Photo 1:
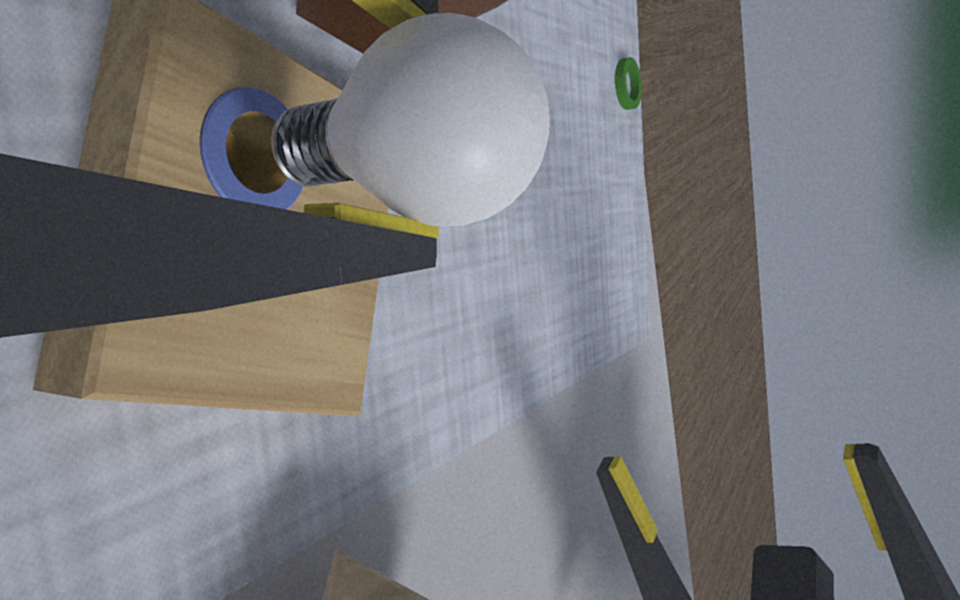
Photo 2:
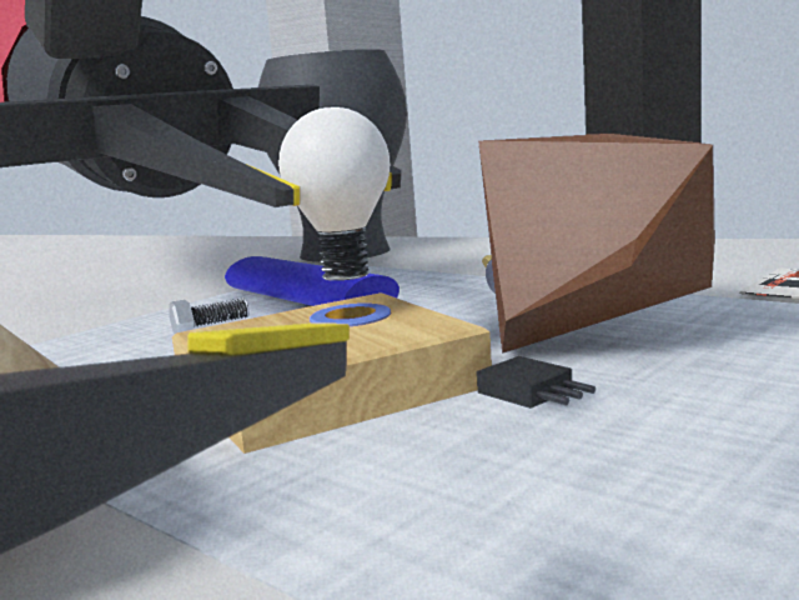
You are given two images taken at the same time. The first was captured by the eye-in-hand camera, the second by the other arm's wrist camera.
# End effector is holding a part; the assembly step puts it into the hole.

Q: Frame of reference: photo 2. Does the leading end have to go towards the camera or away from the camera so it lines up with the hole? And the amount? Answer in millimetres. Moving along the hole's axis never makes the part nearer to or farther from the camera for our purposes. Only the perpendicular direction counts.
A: 0.0 mm
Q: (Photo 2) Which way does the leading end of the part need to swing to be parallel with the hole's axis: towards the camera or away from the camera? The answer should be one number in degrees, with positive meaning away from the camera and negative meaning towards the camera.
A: 1
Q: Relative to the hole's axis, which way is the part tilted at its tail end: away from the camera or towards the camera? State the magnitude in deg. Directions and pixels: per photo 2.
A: 1° away
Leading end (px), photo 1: (300, 147)
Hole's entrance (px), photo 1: (260, 153)
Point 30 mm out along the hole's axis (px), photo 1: (383, 134)
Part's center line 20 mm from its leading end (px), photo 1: (386, 133)
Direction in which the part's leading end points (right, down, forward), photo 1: [-0.83, -0.01, 0.56]
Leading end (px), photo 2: (346, 276)
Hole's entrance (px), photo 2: (350, 312)
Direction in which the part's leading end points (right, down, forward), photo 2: [0.08, 0.97, 0.22]
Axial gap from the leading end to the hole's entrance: 10.9 mm
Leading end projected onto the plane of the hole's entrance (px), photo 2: (349, 312)
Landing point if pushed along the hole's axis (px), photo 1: (259, 153)
